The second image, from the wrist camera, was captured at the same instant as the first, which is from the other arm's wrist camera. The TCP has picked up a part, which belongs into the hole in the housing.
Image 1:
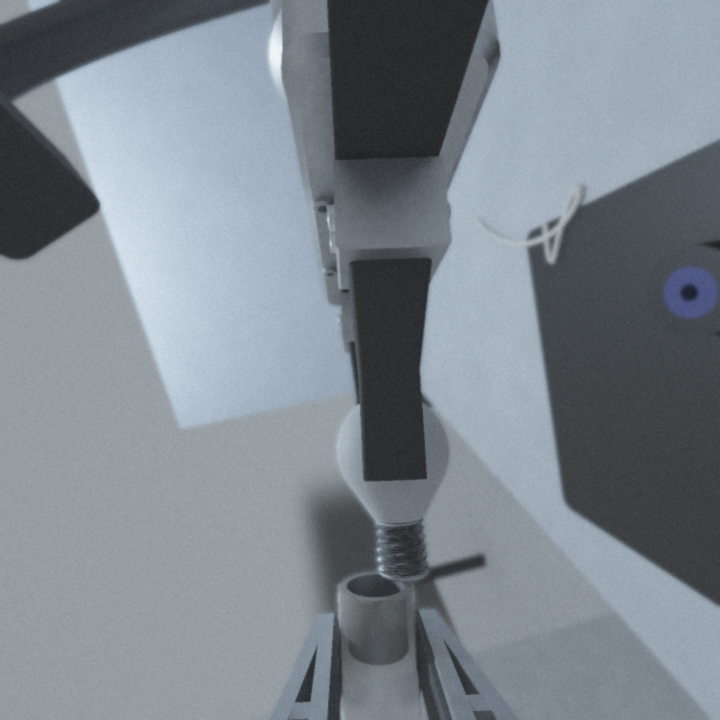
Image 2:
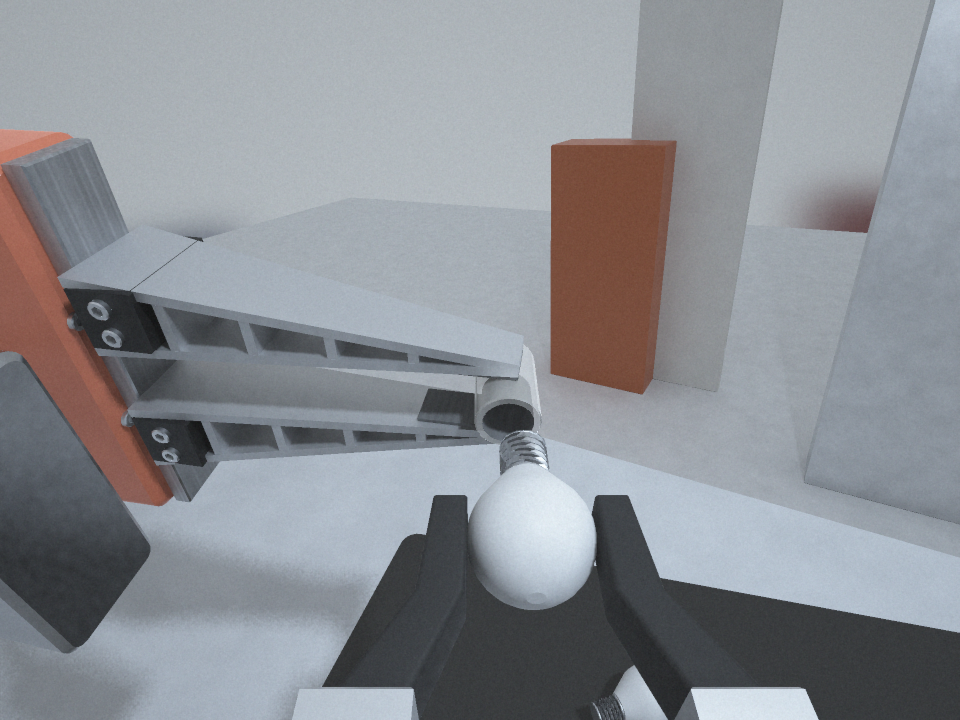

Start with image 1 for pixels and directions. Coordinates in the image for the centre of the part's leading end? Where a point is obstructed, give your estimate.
(404, 572)
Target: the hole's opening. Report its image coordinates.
(375, 584)
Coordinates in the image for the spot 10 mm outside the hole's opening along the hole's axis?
(373, 535)
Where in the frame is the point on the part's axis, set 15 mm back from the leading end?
(397, 503)
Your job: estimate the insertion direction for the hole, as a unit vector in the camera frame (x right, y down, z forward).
[0.04, 0.98, -0.20]
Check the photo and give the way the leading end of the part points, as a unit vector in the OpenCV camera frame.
[0.08, 0.98, -0.20]
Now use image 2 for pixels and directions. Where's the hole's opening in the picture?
(508, 423)
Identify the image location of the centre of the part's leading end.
(522, 446)
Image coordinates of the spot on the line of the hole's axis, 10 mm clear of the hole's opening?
(509, 453)
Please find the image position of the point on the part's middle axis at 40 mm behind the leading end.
(536, 592)
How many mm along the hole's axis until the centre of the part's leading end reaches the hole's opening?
1.0 mm
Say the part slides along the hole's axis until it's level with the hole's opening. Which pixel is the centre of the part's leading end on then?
(522, 443)
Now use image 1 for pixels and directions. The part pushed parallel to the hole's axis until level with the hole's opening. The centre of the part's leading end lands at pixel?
(404, 576)
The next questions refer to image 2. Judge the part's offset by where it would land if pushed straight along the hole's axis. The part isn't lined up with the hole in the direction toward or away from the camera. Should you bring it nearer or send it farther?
Nearer
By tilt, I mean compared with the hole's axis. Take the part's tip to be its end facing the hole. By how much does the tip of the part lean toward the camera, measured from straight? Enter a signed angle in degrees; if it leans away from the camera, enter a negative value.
-2°
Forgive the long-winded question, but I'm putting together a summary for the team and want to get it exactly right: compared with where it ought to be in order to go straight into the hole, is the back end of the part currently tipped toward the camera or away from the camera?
Toward
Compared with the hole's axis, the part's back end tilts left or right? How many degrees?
0°
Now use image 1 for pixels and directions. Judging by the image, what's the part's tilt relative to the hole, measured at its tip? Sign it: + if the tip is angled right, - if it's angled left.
2°
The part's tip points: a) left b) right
b
